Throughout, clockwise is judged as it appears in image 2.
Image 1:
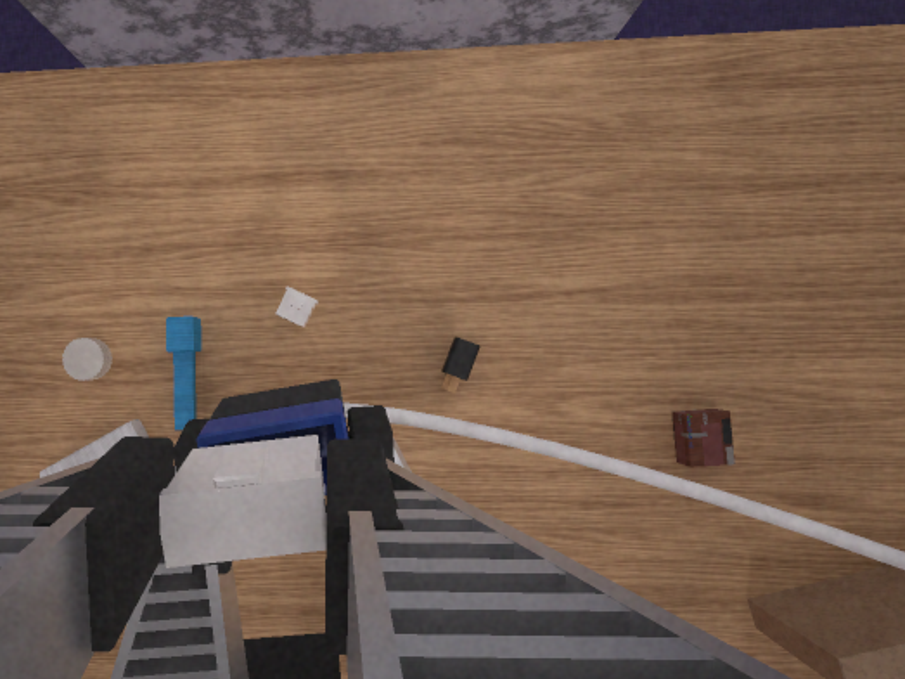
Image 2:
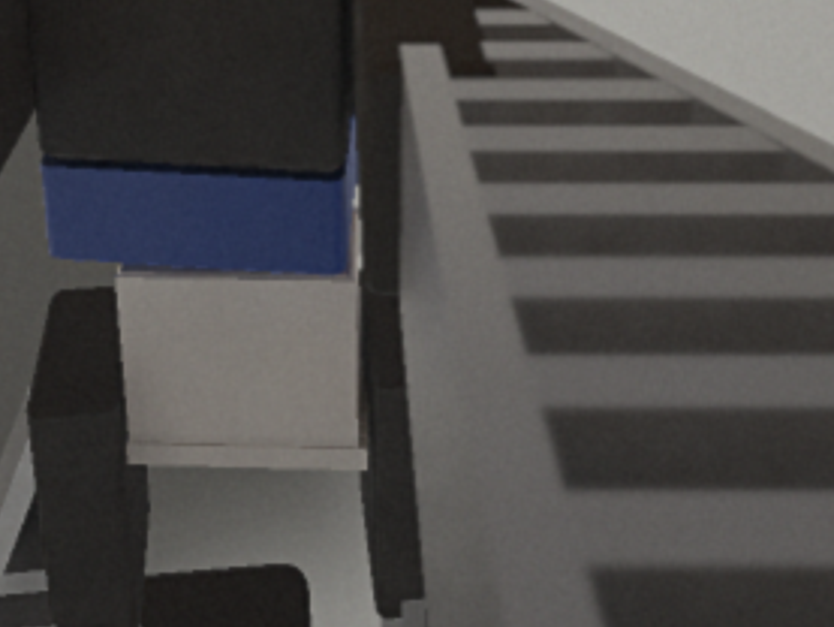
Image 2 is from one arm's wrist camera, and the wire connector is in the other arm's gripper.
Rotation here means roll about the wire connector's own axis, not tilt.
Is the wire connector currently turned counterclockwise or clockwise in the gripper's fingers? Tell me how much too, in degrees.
clockwise, 8°
